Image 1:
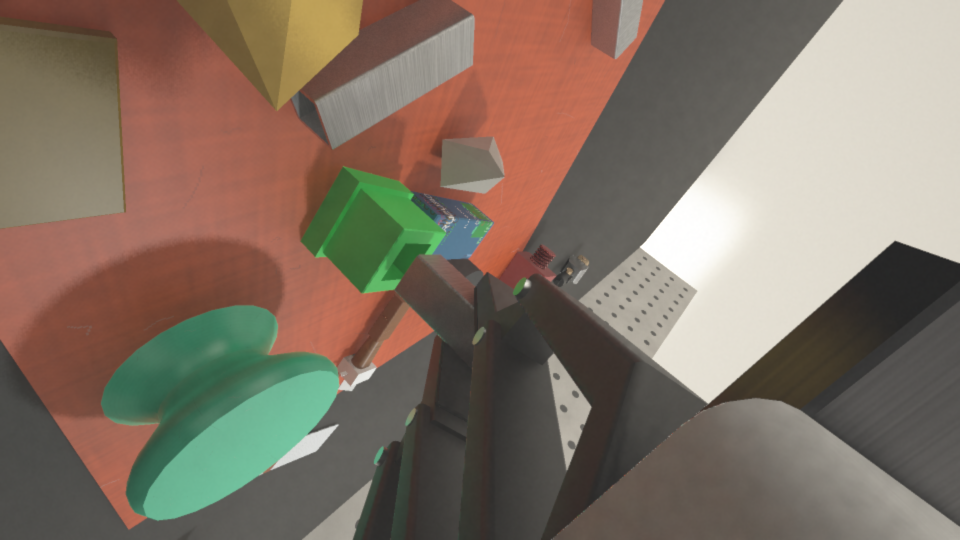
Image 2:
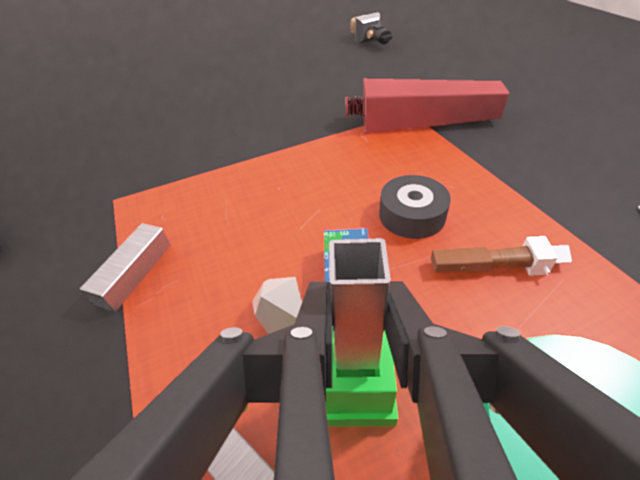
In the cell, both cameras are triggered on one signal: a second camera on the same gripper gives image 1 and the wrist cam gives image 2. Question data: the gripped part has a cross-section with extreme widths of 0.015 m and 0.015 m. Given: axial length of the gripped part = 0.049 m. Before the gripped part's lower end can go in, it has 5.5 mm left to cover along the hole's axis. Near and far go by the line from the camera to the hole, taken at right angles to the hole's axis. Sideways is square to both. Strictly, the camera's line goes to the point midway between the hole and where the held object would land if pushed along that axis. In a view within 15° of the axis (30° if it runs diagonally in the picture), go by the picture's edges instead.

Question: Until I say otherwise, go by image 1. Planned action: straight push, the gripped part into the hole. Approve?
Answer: Yes. It's lined up and straight, so push it straight in.
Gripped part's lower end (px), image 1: (418, 272)
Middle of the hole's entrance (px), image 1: (407, 262)
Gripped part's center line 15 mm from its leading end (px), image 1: (449, 302)
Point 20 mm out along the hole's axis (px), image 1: (447, 301)
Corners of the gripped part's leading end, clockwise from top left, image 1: (417, 254), (442, 254), (419, 287), (393, 291)
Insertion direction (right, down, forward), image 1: [-0.71, -0.64, 0.30]
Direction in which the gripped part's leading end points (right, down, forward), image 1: [-0.70, -0.64, 0.31]
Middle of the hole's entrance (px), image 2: (356, 356)
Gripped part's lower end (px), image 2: (356, 348)
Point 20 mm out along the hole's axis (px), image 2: (357, 328)
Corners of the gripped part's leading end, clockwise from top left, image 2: (335, 330), (376, 329), (379, 368), (335, 369)
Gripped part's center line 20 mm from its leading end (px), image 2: (357, 318)
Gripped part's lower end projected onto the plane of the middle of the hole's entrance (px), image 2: (356, 356)
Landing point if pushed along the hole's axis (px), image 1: (407, 261)
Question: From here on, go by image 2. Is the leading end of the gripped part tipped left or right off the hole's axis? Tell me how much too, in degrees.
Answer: 0°
